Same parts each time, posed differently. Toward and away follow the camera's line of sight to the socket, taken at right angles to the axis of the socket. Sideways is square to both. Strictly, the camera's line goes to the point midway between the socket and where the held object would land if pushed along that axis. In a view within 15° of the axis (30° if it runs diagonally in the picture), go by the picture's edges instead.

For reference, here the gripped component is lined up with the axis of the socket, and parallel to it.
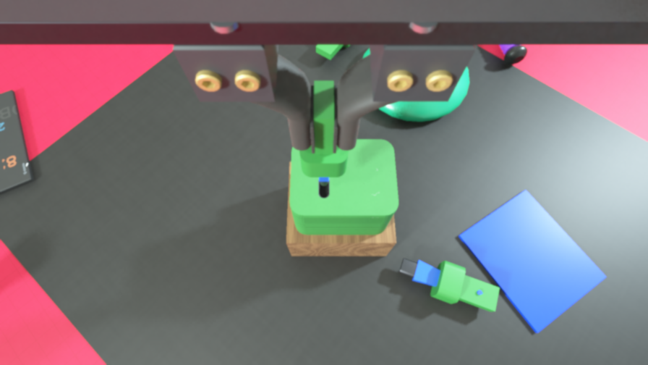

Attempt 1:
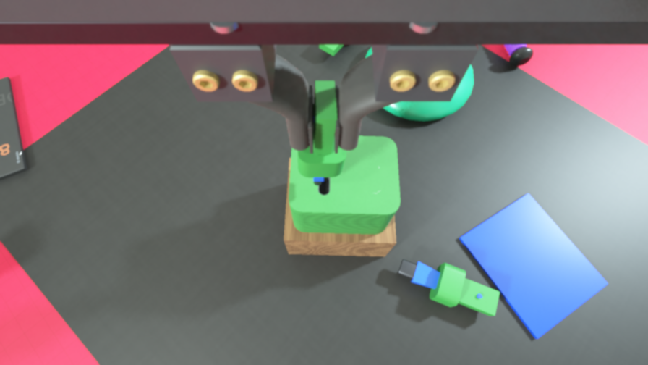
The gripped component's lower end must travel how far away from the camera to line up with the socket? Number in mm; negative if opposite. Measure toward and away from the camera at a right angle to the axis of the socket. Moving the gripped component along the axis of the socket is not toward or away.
0
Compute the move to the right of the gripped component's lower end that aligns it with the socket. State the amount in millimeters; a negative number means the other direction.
+3
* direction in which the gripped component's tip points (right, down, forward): [-0.07, 0.39, 0.92]

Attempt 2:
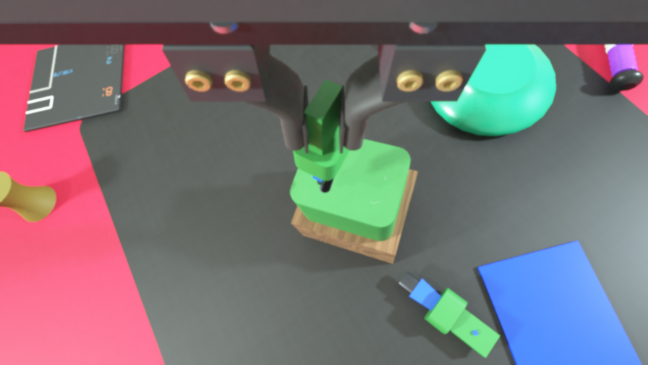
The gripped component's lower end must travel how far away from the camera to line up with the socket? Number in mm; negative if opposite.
+2
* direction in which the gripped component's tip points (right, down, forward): [0.00, 0.39, 0.92]

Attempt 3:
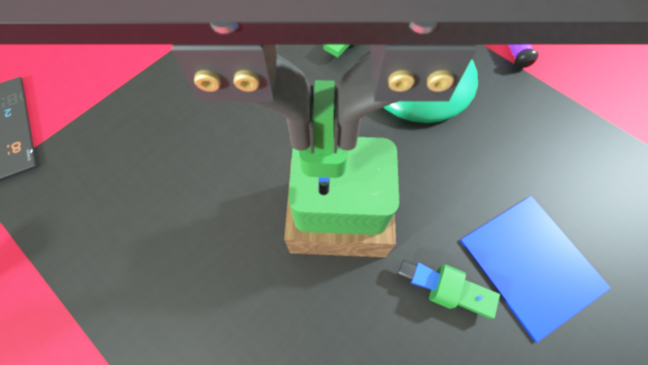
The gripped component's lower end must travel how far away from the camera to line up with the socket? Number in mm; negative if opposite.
0
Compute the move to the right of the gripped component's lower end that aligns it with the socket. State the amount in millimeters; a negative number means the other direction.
0
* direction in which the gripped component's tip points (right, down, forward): [0.00, 0.39, 0.92]

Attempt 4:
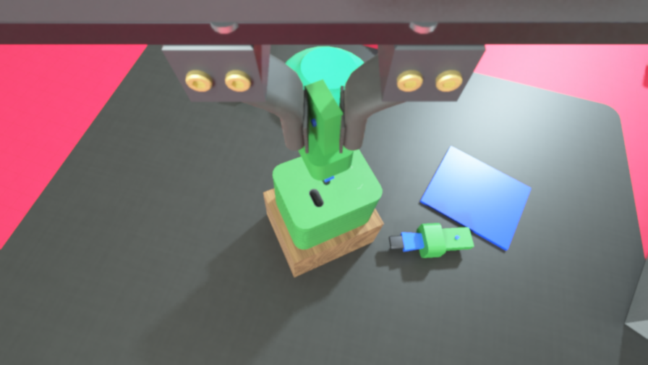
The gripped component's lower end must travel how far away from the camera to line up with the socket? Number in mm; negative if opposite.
+3
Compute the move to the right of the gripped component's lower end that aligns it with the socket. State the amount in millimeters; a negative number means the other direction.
-2
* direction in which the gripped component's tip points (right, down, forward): [0.00, 0.39, 0.92]

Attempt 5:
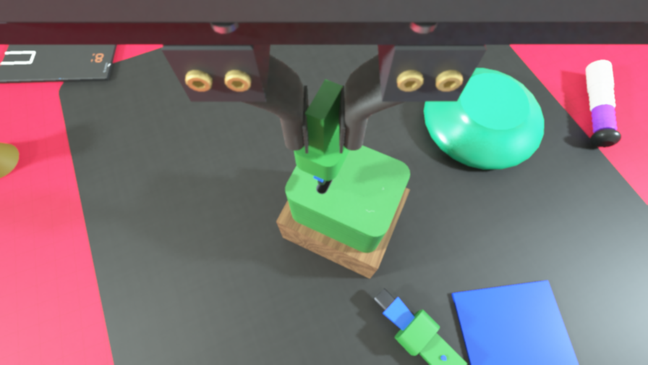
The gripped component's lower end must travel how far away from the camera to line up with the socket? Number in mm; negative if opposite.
0
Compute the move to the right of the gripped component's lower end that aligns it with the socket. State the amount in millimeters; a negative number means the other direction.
0
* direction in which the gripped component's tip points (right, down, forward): [0.00, 0.39, 0.92]

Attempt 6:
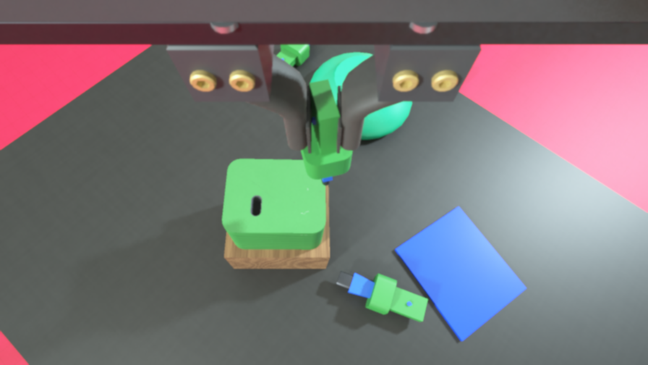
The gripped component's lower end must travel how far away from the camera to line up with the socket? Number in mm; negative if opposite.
-1
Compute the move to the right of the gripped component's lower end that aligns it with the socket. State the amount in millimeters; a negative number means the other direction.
-31
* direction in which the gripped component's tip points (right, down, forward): [0.00, 0.39, 0.92]

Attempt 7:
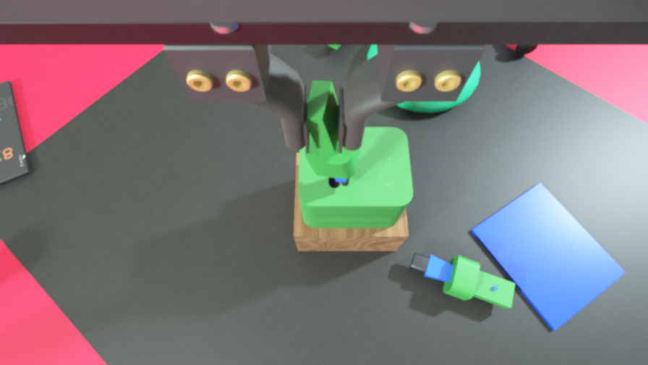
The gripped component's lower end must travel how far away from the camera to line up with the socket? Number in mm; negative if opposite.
+1
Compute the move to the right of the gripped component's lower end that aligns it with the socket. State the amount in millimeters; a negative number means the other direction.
-5
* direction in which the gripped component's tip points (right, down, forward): [0.21, 0.40, 0.89]
